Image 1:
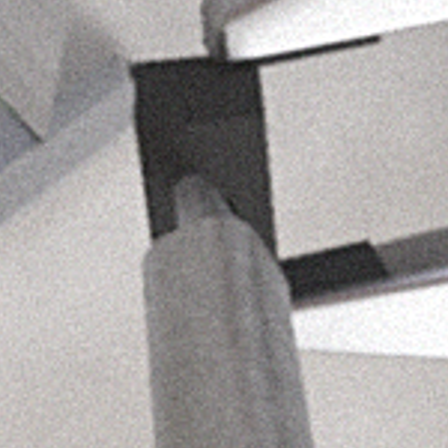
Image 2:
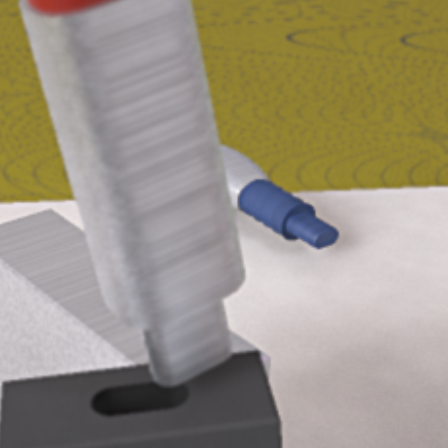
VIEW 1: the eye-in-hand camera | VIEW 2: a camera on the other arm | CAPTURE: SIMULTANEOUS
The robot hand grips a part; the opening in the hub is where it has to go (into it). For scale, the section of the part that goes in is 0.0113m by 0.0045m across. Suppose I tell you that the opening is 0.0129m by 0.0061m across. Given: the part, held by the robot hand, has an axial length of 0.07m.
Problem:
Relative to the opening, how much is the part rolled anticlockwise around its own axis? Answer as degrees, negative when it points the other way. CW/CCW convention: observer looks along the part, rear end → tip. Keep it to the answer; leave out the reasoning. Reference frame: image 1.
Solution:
+22
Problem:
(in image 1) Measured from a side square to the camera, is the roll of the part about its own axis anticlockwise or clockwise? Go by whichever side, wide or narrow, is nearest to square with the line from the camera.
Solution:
Anticlockwise
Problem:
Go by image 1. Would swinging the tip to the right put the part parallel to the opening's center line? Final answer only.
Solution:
Yes
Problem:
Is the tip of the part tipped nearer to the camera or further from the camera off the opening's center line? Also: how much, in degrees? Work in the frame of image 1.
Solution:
8 deg nearer
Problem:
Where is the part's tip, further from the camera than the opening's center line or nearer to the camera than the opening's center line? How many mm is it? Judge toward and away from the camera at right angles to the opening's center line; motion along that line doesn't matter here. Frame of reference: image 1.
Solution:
7.3 mm nearer
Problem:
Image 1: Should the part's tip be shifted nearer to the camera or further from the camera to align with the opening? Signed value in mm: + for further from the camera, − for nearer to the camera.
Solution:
+7.3
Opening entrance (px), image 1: (213,238)
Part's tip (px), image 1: (206,206)
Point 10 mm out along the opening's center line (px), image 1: (217,286)
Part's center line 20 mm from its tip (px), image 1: (221,324)
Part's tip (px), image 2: (194,364)
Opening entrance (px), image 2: (140,397)
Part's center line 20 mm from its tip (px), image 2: (162,234)
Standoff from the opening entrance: 4.0 mm
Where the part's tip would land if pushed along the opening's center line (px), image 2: (196,389)
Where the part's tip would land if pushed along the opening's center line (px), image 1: (205,188)
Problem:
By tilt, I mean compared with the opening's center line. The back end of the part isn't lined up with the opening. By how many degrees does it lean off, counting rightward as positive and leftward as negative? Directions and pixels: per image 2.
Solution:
-8°
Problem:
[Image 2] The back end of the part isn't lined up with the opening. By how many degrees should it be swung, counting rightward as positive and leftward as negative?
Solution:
+8°
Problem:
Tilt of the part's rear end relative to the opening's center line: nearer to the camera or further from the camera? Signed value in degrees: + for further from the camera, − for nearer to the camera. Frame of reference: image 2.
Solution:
-2
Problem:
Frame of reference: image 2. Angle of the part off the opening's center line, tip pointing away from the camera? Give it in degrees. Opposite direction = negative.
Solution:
+2
